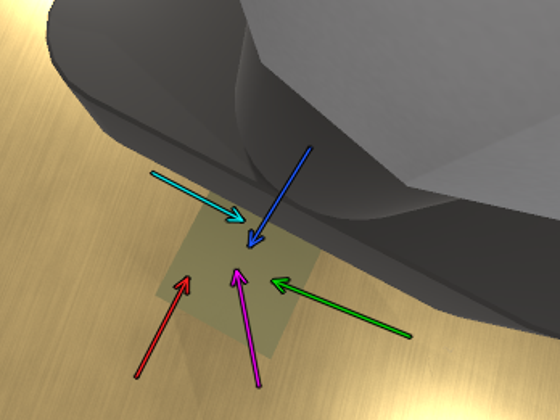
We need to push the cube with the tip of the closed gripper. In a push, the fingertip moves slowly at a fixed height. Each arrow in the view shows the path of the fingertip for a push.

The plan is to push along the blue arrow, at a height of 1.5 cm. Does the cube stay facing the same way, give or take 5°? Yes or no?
Yes
